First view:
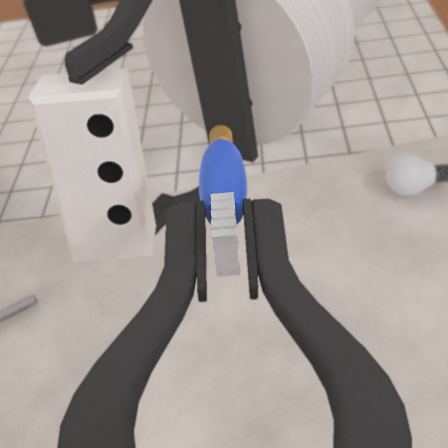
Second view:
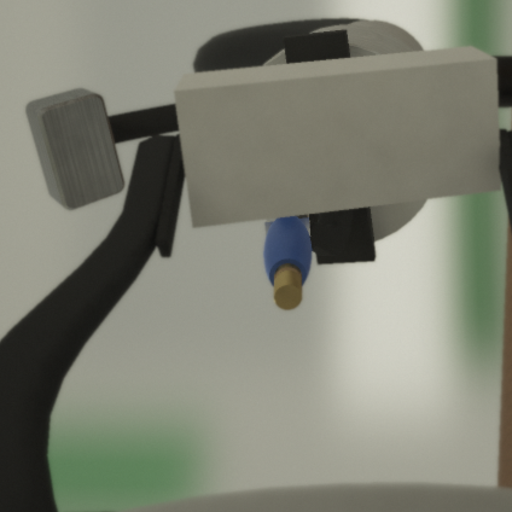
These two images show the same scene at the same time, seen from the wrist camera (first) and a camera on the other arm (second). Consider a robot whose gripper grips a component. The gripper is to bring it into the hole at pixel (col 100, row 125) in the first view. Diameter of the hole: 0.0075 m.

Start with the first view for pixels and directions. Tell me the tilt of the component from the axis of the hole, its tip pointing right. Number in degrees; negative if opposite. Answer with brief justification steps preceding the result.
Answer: Tip at (220, 134)
50 mm back along its center line: (225, 240)
If it were straight, that would be at (225, 235)
The difference has a component of 1.4 px right
At about 4.39 px/mm, that's 1.4 / 4.39 = 0.3 mm
Its rear end leans asin(0.3 / 50) = 0° that way
So: 0

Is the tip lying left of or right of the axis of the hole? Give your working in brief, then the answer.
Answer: Tip at (220, 134), hole at (100, 125)
Gap along the axis ≈ 1.0 mm
Pushed straight in, it lands at (220, 133)
Its miss has a component of 120.1 px right
Scale that way ≈ 3.41 px/mm
Offset = 120.1 / 3.41 = 35.2 mm
So: Right

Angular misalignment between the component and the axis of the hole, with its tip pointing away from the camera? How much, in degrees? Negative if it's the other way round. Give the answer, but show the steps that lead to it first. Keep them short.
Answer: Tip at (220, 134)
50 mm back along its center line: (225, 240)
If it were straight, that would be at (225, 235)
The difference has a component of 5.6 px away from the camera
At about 3.61 px/mm, that's 5.6 / 3.61 = 1.6 mm
Its rear end leans asin(1.6 / 50) = 2° that way, so its tip points toward the camera
So: -2
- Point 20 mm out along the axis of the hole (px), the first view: (88, 159)
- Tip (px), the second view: (288, 297)
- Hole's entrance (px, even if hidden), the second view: (244, 155)
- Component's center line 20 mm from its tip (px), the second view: (287, 259)
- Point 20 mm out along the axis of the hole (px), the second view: (246, 131)
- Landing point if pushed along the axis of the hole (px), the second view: (288, 299)

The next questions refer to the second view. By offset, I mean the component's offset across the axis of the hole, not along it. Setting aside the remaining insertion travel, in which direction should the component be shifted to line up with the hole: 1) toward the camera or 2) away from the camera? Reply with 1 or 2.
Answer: 1

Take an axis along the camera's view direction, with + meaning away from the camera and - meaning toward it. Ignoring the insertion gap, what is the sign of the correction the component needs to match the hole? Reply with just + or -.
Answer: -
